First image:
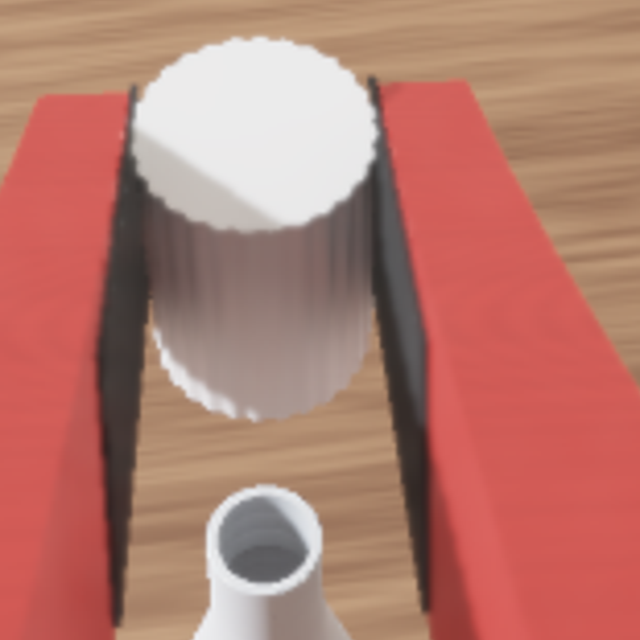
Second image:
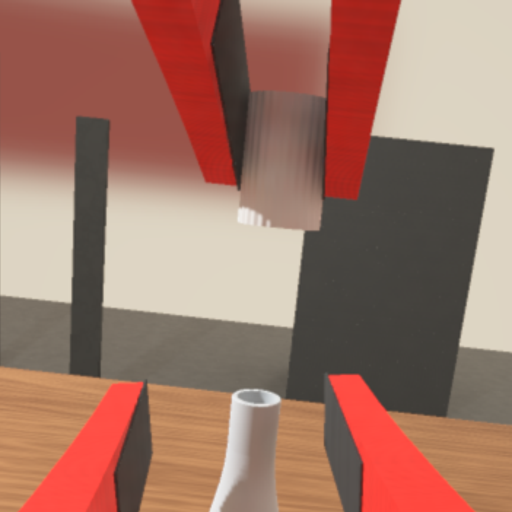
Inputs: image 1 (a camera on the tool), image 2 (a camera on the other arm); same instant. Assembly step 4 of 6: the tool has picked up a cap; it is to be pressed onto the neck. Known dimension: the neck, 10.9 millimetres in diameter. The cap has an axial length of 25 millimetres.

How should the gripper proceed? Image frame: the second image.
Shift the cap 0.9 mm left and 0.7 mm to the near side. Then slide it straight on.
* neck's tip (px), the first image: (264, 538)
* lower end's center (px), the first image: (264, 325)
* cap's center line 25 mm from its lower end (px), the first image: (253, 133)
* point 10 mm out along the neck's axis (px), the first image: (262, 491)
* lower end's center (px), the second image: (278, 225)
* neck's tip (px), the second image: (256, 397)
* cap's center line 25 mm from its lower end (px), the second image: (291, 99)
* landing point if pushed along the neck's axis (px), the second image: (260, 396)
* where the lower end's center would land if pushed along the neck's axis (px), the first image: (272, 530)
